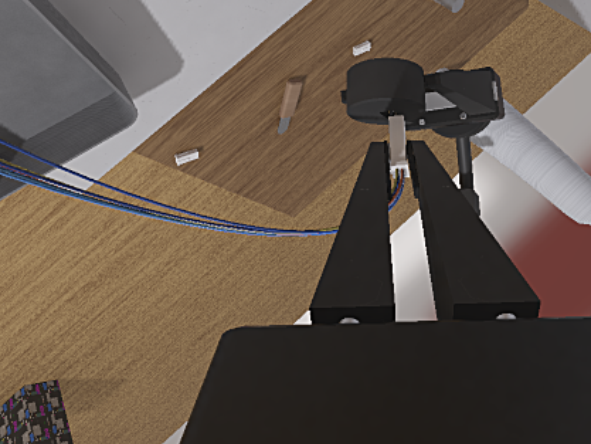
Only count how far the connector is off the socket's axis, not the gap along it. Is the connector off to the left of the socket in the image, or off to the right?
It's off to the right.
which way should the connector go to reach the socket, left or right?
left
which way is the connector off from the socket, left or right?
right
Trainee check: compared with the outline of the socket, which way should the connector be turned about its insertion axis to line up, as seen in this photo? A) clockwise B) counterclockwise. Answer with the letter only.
B
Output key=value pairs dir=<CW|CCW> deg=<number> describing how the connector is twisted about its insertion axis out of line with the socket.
dir=CW deg=17
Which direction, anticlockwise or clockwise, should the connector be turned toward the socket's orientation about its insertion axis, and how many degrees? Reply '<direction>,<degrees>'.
anticlockwise,17
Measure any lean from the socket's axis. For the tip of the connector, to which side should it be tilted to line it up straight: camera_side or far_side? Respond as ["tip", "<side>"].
["tip", "camera_side"]
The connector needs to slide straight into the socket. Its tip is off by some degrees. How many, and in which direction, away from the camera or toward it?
14 degrees, away from the camera.
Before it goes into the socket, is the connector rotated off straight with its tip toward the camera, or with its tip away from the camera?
It's rotated with its tip away from the camera.
